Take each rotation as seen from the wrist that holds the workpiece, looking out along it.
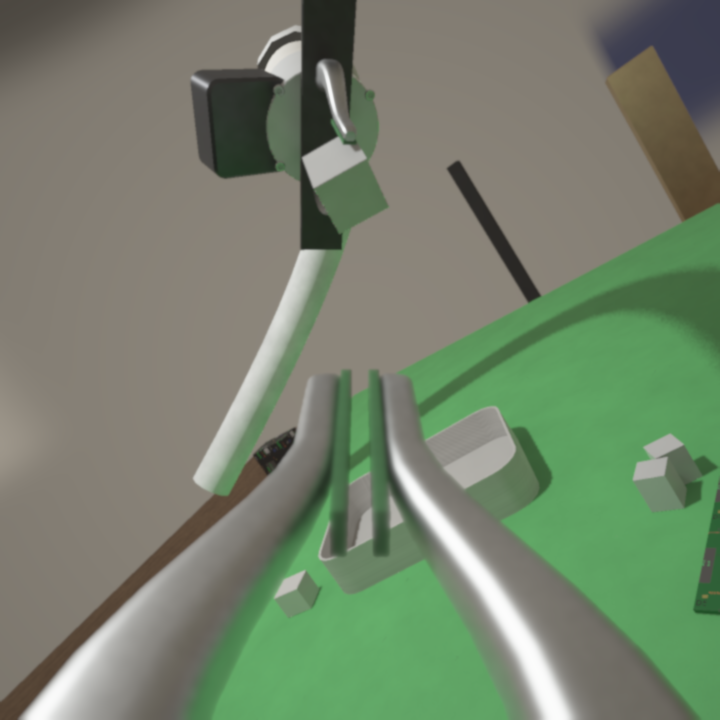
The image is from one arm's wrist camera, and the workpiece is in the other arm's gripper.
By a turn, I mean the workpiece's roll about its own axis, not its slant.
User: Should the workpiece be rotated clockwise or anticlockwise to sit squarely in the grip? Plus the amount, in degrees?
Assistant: anticlockwise, 30°
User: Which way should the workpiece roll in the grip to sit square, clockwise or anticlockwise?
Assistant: anticlockwise
